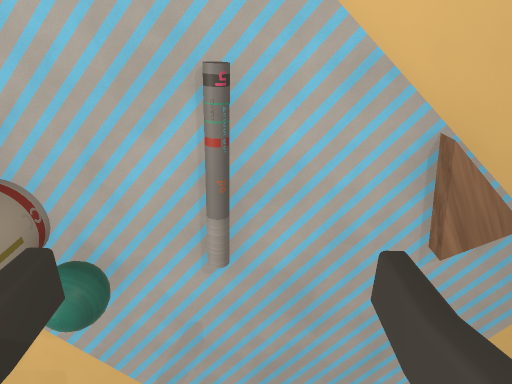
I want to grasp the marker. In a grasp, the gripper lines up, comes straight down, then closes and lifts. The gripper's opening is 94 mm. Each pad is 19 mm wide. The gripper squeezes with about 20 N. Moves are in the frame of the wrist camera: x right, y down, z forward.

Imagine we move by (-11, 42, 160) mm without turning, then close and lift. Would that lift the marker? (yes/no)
no
